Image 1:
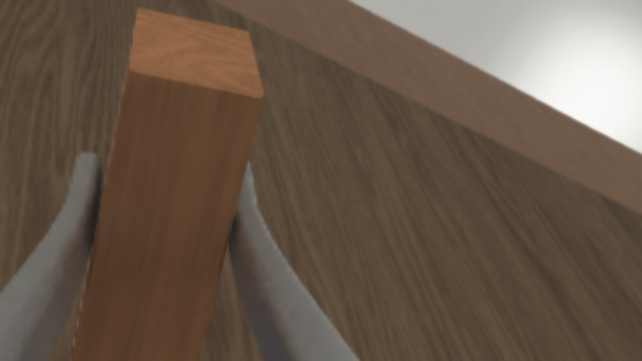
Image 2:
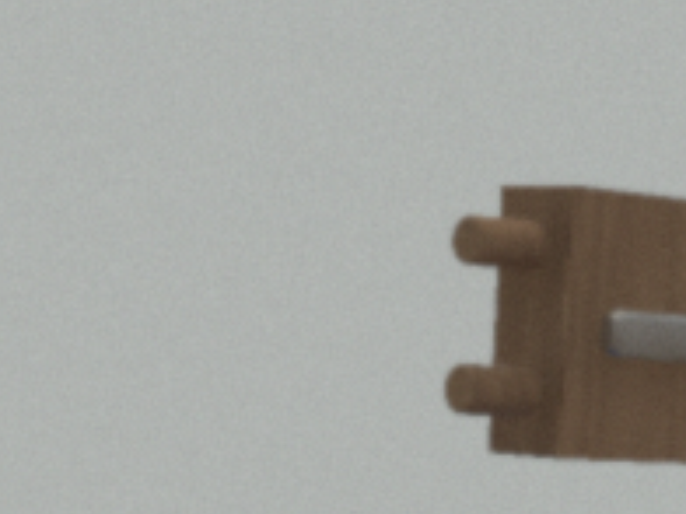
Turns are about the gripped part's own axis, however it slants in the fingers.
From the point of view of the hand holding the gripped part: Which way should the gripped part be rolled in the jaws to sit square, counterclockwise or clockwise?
Counterclockwise

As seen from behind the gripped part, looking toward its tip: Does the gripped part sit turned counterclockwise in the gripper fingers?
No

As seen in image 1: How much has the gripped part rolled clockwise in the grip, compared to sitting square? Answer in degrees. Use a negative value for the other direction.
10

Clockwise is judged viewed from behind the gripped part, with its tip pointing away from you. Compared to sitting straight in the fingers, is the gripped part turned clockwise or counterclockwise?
Clockwise
